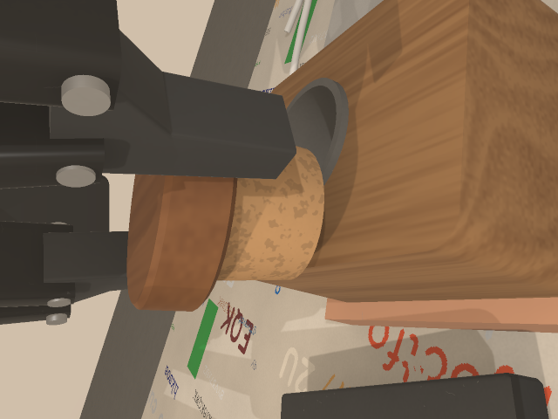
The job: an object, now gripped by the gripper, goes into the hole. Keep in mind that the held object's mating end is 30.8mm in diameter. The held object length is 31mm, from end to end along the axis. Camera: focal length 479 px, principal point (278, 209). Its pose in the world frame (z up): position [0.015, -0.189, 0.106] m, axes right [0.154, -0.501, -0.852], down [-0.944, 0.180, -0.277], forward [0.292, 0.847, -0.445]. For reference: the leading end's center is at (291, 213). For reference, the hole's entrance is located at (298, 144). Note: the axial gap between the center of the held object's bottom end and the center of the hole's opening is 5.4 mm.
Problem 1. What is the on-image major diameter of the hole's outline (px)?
124
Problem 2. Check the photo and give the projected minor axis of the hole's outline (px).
54
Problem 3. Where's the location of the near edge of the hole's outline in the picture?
(328, 150)
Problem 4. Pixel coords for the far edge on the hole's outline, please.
(275, 138)
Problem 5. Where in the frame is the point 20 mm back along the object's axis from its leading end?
(202, 201)
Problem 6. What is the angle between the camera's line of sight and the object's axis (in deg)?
65
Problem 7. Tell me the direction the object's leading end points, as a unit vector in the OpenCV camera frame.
[0.91, 0.12, 0.40]
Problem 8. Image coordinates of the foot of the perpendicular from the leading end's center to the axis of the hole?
(280, 136)
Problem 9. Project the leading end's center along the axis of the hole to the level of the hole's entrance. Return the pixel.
(312, 220)
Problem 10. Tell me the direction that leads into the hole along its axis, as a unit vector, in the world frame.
[0.00, 0.00, -1.00]
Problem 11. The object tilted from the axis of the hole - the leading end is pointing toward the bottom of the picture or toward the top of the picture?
Up
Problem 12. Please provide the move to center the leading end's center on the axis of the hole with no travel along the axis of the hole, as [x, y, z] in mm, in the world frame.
[22.4, 11.4, 0.0]
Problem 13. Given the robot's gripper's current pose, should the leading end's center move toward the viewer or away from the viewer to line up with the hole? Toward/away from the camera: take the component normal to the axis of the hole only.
Away
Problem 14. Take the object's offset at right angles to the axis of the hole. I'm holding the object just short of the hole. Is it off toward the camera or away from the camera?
It's off toward the camera.
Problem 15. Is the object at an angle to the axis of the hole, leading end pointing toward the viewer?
Yes
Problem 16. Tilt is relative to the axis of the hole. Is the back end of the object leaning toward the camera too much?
No
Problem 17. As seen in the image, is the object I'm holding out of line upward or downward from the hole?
downward
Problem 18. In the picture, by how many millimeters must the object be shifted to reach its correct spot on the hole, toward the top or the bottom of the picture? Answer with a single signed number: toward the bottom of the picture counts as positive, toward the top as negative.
-15.9 mm
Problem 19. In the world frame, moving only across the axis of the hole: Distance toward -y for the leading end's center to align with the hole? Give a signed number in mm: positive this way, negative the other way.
-11.4
